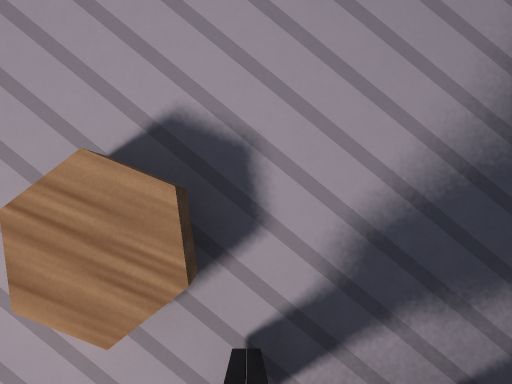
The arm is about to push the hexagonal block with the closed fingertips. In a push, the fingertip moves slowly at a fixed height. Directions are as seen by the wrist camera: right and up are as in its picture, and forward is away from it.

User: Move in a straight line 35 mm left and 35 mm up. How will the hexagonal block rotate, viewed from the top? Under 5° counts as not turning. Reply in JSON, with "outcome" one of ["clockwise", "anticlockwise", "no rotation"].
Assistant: {"outcome": "no rotation"}
